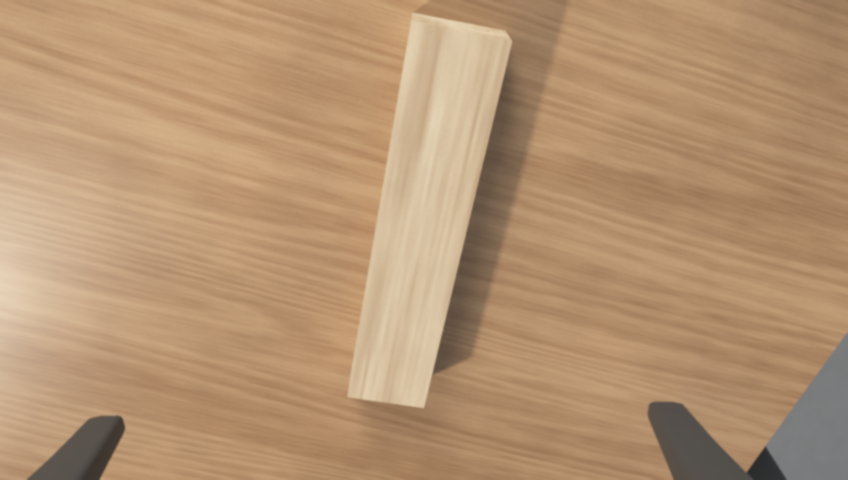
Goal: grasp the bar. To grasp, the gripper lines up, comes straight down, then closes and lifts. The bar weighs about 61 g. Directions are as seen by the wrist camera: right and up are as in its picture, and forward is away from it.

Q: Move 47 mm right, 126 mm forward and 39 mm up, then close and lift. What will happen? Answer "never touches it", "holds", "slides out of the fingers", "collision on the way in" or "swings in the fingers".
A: collision on the way in

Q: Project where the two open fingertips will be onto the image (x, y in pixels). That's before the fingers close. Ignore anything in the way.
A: [386, 235] and [658, 227]
